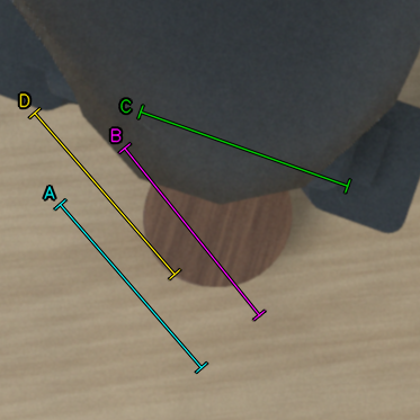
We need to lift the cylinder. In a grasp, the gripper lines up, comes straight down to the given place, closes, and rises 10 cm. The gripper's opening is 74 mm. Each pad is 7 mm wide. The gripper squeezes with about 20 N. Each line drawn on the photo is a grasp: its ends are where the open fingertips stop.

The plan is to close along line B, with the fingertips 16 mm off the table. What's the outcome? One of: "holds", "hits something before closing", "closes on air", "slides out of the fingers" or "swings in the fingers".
holds
